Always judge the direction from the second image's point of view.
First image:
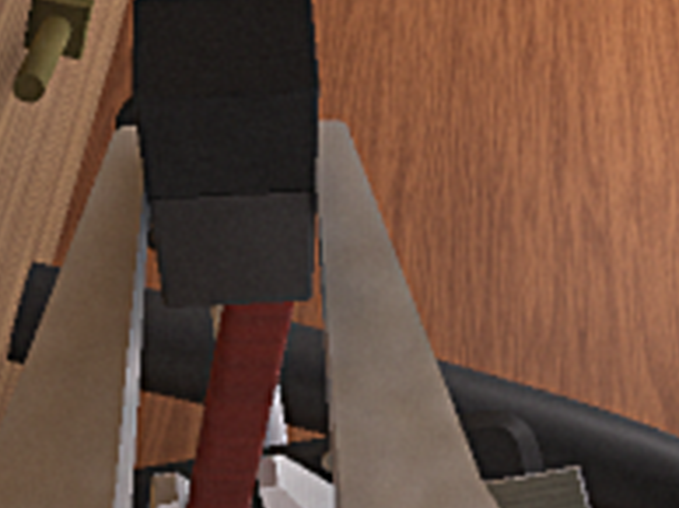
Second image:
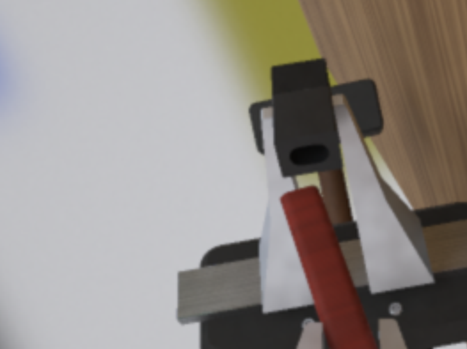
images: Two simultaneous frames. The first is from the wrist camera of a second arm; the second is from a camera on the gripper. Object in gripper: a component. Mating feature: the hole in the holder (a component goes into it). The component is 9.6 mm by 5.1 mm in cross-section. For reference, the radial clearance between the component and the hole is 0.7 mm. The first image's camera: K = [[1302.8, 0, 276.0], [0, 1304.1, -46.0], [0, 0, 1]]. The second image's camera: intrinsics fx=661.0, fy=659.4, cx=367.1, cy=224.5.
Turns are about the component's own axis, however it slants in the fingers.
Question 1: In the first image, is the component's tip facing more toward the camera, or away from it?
Toward
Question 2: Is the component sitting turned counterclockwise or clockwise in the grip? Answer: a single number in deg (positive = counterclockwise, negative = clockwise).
-2
